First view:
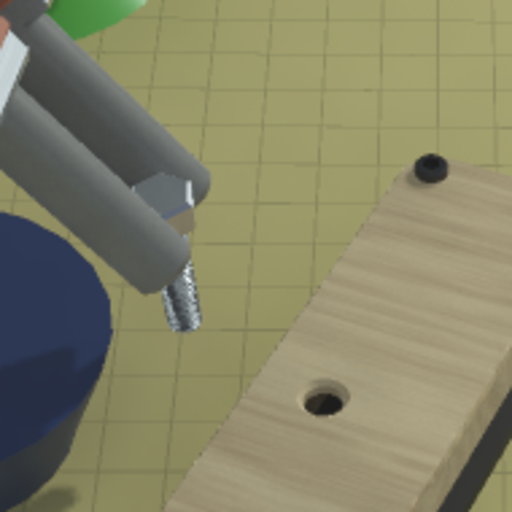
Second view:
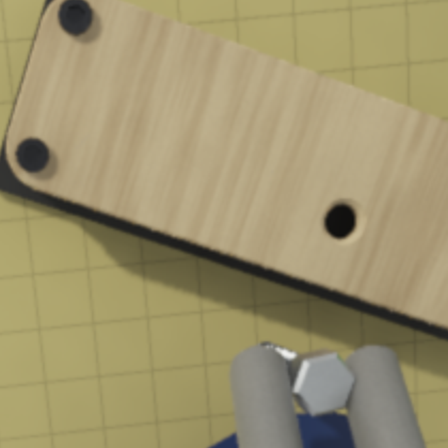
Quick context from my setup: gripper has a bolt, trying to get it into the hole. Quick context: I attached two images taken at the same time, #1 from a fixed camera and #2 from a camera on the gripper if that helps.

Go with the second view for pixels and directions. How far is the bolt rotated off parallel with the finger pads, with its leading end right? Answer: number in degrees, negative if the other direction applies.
-7
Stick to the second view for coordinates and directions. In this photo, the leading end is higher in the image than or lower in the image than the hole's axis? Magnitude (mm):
28.4 mm lower
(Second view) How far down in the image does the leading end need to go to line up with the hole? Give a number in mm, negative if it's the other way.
-28.4
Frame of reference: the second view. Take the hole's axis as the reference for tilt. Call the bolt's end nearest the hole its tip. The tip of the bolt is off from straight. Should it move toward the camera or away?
away
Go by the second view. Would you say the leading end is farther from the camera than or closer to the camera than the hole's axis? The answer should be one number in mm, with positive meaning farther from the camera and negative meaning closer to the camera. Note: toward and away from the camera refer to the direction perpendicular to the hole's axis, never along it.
-7.8
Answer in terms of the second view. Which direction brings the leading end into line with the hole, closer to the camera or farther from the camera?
farther
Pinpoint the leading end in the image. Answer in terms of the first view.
(184, 321)
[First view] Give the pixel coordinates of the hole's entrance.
(323, 397)
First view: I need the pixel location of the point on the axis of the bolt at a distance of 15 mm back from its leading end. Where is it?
(172, 255)
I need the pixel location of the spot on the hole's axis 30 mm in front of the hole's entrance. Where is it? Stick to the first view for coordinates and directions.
(311, 253)
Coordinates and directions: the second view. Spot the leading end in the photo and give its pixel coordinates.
(264, 356)
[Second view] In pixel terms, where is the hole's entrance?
(343, 221)
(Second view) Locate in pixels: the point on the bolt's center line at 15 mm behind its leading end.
(294, 370)
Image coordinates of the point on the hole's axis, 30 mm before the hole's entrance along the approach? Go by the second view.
(418, 220)
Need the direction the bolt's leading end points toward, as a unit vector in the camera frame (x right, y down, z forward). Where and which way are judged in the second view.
[-0.13, -0.17, 0.98]
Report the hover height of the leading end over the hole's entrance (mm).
0.9
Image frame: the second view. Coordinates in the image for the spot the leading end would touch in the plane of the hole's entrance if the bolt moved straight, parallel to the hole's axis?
(263, 355)
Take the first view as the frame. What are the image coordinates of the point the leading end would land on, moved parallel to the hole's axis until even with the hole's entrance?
(185, 325)
